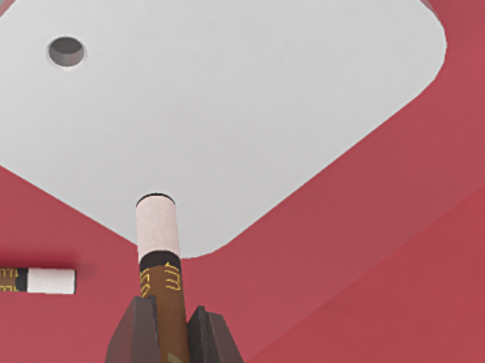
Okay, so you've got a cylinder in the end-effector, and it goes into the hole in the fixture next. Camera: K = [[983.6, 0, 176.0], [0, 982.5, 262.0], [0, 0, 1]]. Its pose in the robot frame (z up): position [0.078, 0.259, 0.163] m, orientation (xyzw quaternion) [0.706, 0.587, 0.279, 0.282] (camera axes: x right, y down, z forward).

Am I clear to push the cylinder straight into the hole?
No. Move the cylinder 13.0 mm left and 1.7 mm away from the camera. Then push it straight in.
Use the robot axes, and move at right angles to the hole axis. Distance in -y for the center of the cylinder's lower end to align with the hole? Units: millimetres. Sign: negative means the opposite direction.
13.1
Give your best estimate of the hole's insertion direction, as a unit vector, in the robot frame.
[0.00, 0.00, -1.00]
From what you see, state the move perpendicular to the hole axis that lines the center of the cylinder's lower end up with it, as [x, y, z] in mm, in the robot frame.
[-0.8, -13.1, 0.0]
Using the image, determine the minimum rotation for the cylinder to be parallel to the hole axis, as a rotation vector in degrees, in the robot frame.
[0, 0, 0]
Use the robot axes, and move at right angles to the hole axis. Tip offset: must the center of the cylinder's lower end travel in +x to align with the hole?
No
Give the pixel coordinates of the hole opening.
x=66, y=54
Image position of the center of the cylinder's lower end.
x=155, y=207
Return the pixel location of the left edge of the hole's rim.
x=48, y=54
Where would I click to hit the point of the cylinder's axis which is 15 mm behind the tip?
x=161, y=286
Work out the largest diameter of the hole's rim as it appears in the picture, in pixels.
36
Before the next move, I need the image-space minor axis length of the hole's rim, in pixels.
30
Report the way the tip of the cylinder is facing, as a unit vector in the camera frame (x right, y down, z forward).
[-0.07, -0.72, 0.69]
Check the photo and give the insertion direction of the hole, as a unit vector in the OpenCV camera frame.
[-0.06, -0.72, 0.69]
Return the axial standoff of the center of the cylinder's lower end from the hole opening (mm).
39.7
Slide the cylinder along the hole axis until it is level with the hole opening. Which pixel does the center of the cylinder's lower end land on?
x=144, y=44
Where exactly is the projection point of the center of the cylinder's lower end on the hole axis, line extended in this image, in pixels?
x=62, y=218
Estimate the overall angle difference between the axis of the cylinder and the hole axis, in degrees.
0
